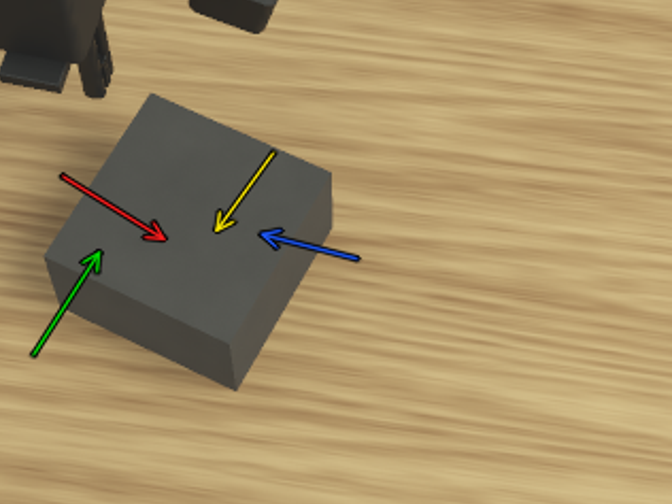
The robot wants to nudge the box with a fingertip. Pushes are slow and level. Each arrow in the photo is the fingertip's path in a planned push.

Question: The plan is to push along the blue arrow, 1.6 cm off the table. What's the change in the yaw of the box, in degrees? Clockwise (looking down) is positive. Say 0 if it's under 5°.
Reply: -12
